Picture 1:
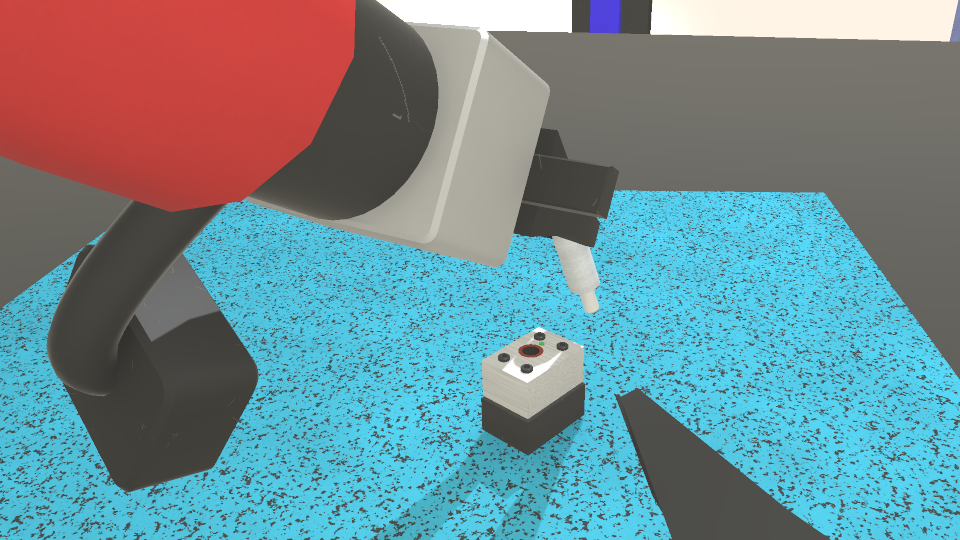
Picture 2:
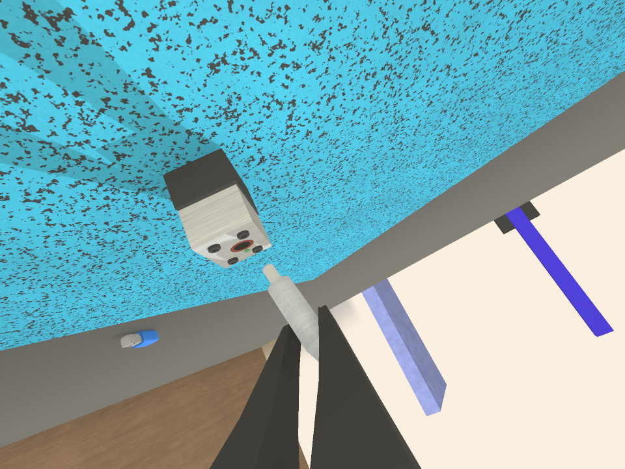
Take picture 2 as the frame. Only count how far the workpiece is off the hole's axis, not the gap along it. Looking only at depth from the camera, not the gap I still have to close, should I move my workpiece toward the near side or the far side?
Toward the near side.
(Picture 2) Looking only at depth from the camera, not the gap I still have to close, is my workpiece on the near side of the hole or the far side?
It's on the far side.
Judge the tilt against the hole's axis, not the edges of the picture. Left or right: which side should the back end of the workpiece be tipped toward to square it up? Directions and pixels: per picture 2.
Left
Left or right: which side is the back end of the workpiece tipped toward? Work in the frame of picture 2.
Right
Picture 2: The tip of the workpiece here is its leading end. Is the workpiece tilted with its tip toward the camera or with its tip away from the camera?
It's tilted 14° with its tip away from the camera.
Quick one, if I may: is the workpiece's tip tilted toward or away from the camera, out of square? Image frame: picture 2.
Away
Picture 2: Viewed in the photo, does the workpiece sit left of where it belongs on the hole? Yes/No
No
